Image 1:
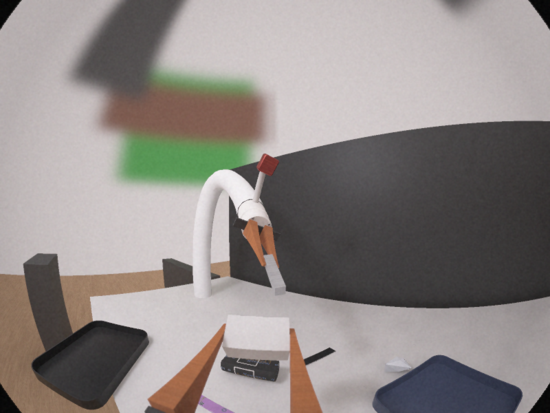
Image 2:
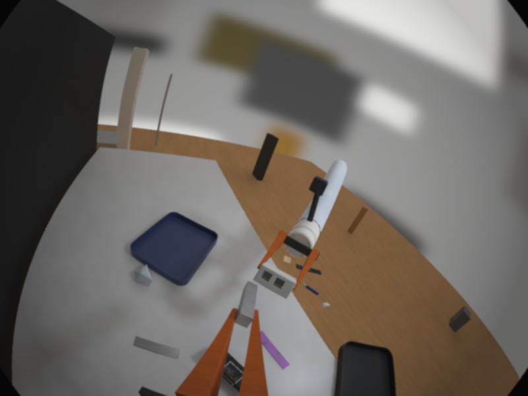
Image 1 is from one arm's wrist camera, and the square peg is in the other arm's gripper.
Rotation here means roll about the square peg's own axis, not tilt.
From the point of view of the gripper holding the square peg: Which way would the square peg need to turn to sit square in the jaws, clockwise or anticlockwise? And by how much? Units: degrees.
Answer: 27° anticlockwise
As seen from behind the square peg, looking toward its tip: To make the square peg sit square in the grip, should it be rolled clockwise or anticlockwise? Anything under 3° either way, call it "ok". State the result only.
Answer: anticlockwise
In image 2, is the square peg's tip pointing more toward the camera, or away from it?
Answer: away
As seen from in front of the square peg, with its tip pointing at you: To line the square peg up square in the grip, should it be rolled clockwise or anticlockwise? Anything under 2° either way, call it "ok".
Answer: clockwise
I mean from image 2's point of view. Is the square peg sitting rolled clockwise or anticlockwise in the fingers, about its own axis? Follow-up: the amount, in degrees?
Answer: 27° clockwise
